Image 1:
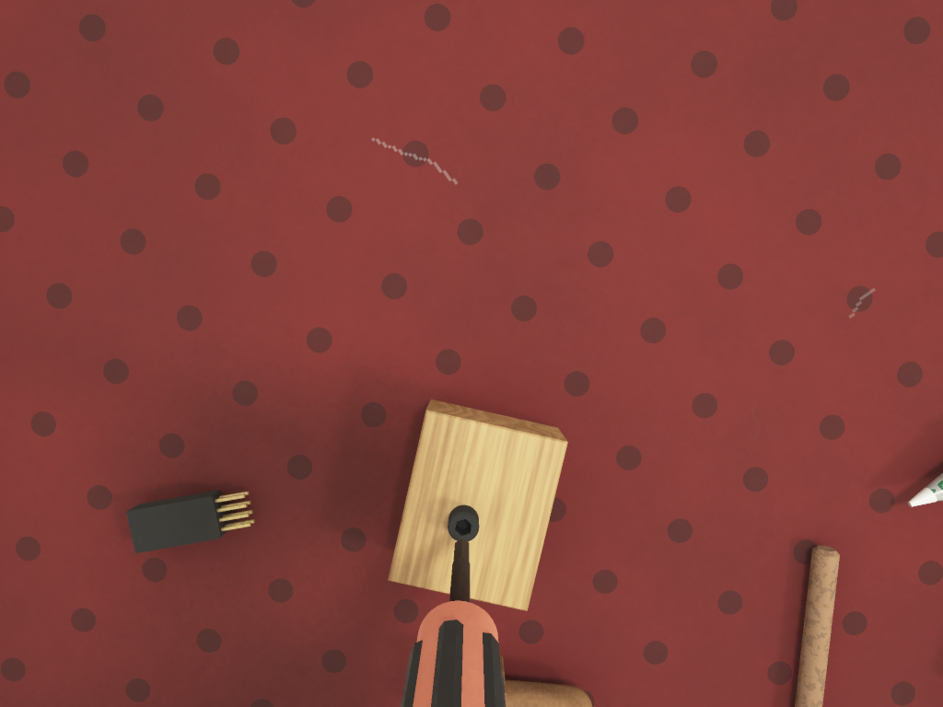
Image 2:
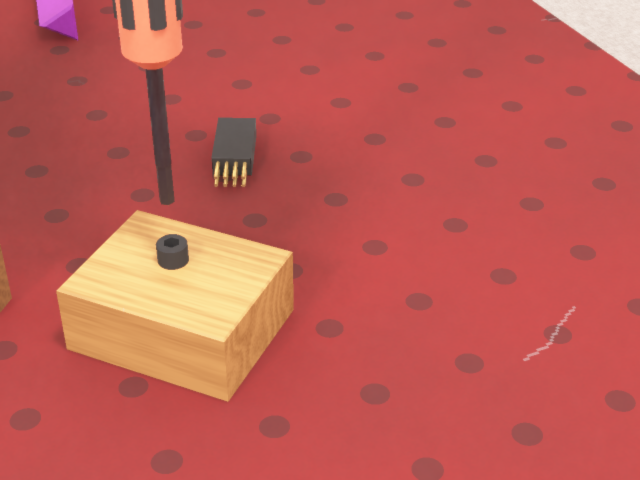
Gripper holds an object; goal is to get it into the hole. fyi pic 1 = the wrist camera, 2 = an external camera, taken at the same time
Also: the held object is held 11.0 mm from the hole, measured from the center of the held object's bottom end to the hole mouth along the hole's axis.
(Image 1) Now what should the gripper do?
Roll the object 13° clockwise, as seen from its rear end. Then guide it straight in.
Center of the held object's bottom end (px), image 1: (462, 546)
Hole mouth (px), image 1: (463, 527)
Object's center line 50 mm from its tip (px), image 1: (455, 692)
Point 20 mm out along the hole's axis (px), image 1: (461, 563)
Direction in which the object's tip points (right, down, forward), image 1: [0.00, -0.07, 1.00]
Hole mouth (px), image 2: (171, 242)
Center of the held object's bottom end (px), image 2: (167, 201)
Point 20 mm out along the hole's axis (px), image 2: (164, 167)
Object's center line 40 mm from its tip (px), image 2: (150, 35)
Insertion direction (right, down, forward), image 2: [0.00, 0.80, 0.60]
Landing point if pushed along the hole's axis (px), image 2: (171, 241)
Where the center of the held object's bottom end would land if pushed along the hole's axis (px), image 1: (462, 528)
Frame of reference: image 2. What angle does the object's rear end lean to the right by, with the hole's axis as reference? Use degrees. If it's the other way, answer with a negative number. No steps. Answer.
0
